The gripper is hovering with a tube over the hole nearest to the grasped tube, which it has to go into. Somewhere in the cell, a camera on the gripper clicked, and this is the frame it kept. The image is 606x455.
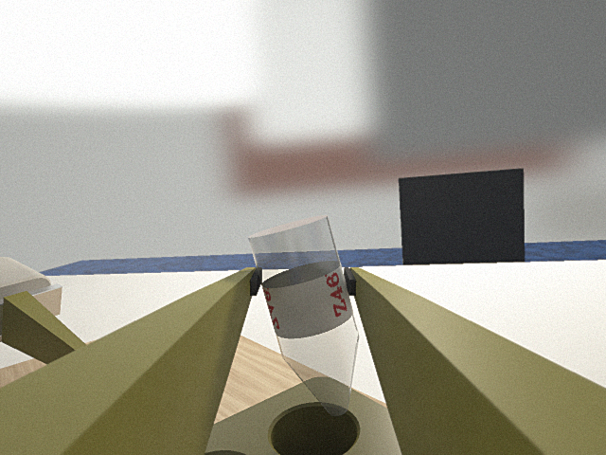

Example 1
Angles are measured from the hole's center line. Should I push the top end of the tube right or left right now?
Right

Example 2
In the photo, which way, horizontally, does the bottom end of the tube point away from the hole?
Right

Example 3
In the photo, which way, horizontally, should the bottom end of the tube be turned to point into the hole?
Left

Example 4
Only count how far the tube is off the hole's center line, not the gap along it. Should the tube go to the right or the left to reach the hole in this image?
The left

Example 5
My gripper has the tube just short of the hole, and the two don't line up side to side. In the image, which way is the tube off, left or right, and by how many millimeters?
Right, 9.0 mm

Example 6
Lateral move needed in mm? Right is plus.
-9.0 mm

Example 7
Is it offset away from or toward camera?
Away

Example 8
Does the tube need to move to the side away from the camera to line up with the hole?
No

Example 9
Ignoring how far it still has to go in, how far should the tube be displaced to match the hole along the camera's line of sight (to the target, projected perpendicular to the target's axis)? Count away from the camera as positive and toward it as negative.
-8.2 mm
